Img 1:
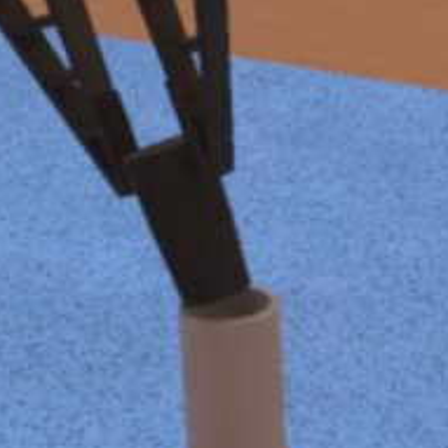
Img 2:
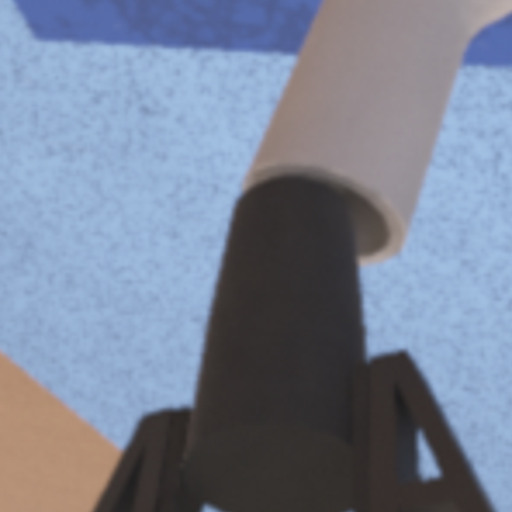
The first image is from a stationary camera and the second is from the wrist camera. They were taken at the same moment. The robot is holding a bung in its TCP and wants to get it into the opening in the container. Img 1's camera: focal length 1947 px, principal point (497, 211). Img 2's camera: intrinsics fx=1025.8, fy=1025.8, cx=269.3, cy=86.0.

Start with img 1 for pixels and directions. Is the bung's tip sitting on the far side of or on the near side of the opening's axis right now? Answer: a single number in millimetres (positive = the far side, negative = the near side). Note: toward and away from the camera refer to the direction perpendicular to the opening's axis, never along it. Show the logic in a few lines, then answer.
Img 1: tip at (217, 294), opening at (229, 302)
Img 2: tip at (292, 220), opening at (321, 217)
Let g be the gap along the axis, d the offset away from img 1's camera, and s the offset to the right in img 1
s ≈ -2.4 mm
In img 1 it looks 2.0 mm out along the axis: 0.92 g + 0.4 d = 2.0
In img 2 it looks -3.3 mm across the axis (right is positive): 0.98 d - 0.2 s = -3.3
Solving: g = 3.9 mm, d = -3.9 mm
Answer: -3.9

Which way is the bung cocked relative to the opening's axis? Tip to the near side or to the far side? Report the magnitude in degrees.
11° to the near side

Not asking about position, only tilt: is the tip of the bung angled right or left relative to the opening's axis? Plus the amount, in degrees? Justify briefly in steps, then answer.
Tip at (217, 294)
30 mm back along its center line: (172, 168)
If it were straight, that would be at (210, 167)
The difference has a component of 38.3 px left
At about 4.63 px/mm, that's 38.3 / 4.63 = 8.3 mm
Its back end leans asin(8.3 / 30) = 16° that way, so its tip points right
Answer: 16° right

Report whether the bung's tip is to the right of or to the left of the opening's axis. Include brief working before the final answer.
Tip at (217, 294), opening at (229, 302)
Gap along the axis ≈ 3.8 mm
Pushed straight in, it lands at (218, 310)
Its miss has a component of 10.7 px left
Scale that way ≈ 4.5 px/mm
Offset = 10.7 / 4.5 = 2.4 mm
Answer: Left

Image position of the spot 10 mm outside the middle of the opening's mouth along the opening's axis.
(226, 261)

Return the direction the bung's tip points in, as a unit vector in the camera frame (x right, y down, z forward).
[0.30, 0.93, 0.20]

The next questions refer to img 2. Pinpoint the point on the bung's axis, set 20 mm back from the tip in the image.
(285, 351)

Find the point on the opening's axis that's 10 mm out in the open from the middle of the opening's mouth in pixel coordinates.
(297, 281)

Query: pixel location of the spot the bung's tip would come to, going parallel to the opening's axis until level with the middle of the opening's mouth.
(302, 196)

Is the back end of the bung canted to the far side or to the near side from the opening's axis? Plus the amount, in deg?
14° to the near side

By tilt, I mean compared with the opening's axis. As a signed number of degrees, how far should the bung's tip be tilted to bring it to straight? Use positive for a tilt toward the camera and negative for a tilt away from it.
+14°

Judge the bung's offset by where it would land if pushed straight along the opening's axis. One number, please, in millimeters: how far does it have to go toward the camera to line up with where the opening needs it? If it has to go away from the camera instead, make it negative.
-3.1 mm
